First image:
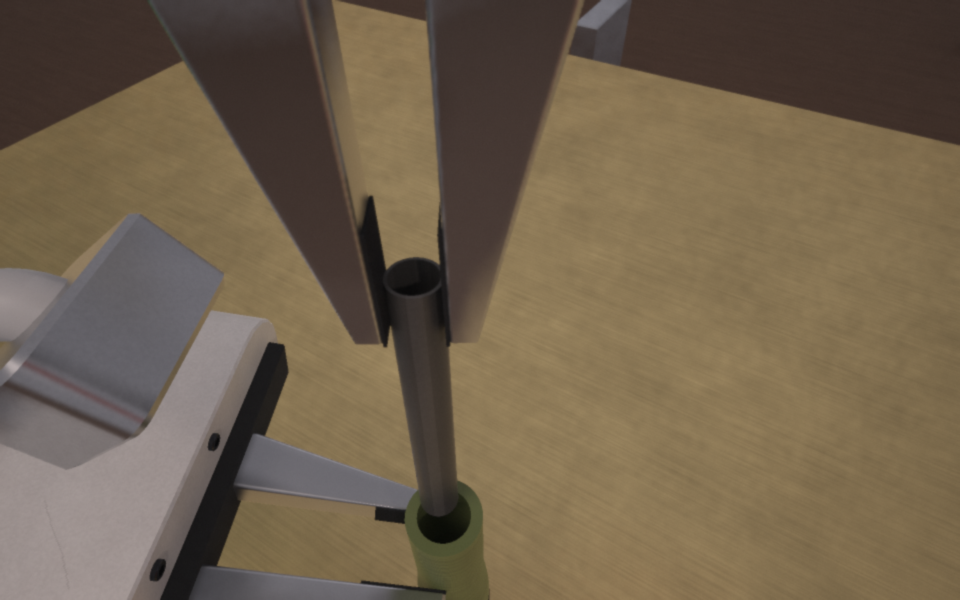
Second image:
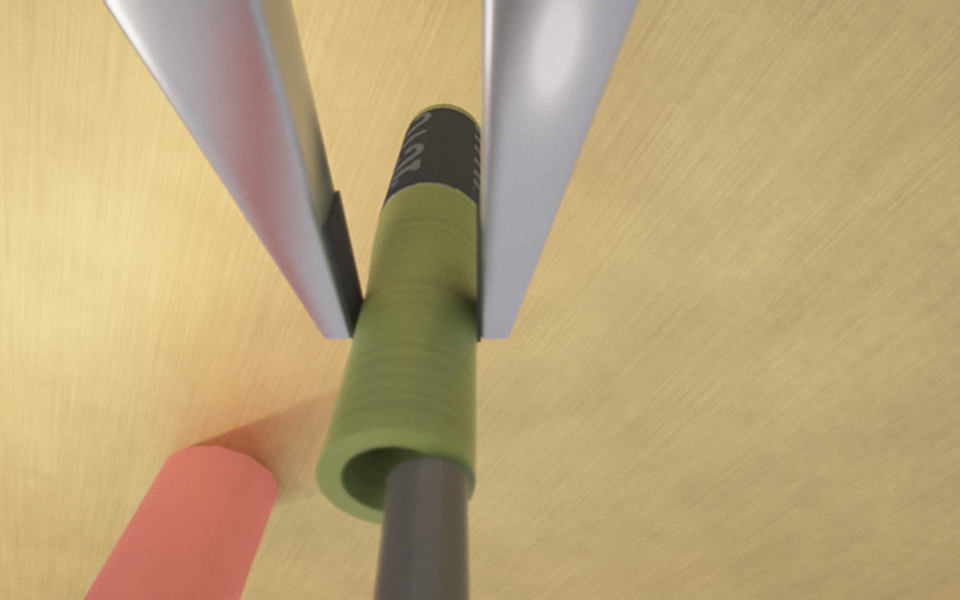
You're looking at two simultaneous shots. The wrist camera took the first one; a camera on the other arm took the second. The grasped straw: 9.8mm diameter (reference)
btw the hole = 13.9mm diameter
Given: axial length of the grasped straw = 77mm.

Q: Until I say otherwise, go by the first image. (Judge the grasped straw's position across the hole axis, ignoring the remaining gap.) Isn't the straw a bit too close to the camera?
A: No
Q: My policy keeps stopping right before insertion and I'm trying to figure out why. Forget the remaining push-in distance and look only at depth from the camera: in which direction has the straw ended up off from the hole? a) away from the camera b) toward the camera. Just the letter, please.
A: a
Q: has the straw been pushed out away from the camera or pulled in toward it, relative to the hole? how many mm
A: pushed out away from the camera, 4 mm
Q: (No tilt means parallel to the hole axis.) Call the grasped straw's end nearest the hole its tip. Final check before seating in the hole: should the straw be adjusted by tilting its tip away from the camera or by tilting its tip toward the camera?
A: It should be adjusted by tilting its tip 2° away from the camera.
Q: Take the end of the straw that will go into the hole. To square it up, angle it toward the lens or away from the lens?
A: Away from the lens
